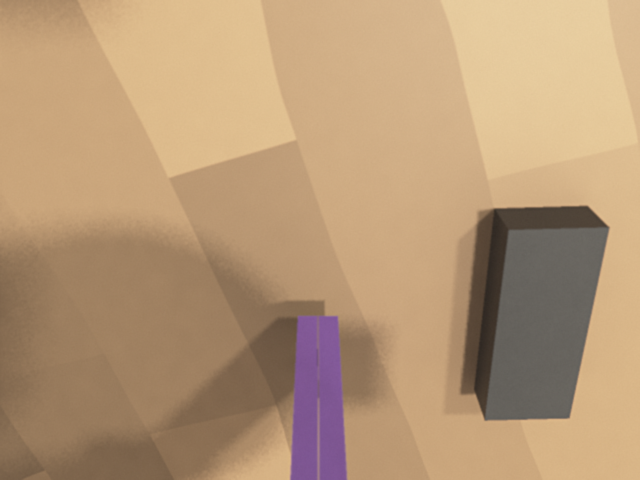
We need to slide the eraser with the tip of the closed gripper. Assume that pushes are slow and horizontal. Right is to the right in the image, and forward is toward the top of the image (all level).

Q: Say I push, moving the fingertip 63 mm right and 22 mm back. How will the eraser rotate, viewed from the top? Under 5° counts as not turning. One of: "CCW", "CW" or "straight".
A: CCW

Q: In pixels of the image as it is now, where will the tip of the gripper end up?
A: (553, 407)
